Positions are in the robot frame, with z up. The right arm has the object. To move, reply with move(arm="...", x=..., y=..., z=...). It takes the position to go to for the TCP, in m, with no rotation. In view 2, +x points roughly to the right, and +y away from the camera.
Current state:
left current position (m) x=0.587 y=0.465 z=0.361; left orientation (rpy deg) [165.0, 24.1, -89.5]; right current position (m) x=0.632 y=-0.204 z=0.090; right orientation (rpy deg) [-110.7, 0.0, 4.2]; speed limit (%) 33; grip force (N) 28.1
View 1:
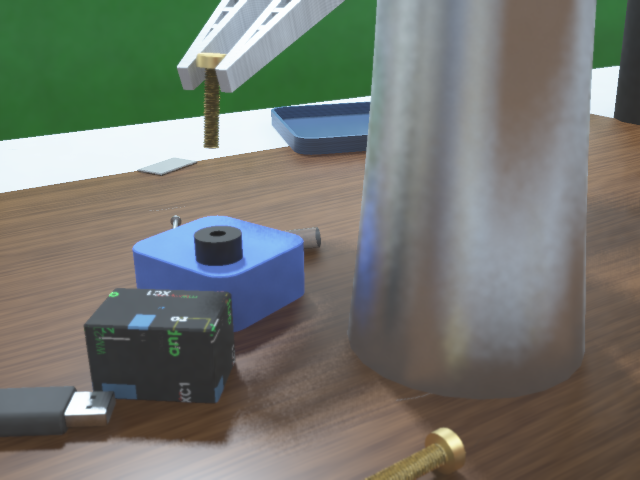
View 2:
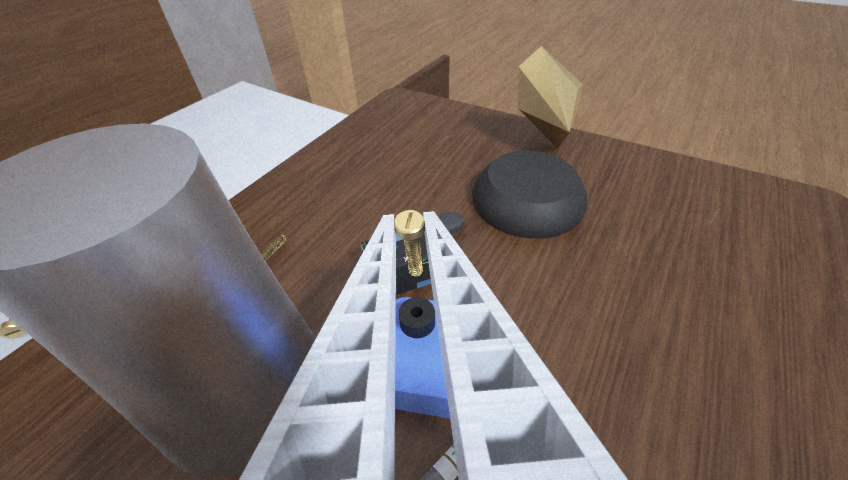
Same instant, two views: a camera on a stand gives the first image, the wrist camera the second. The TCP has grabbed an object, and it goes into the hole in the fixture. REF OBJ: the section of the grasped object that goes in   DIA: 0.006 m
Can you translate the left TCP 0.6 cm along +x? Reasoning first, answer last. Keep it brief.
Now at x=0.587 y=0.465 z=0.361
Move by x=0.006 y=0.000 z=0.000
x: 0.587 + 0.006 = 0.593
y: 0.465 + 0.000 = 0.465
z: 0.361 + 0.000 = 0.361
Final answer: move(arm="left", x=0.593, y=0.465, z=0.361)
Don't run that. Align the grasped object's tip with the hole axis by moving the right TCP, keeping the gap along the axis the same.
move(arm="right", x=0.631, y=-0.203, z=0.090)
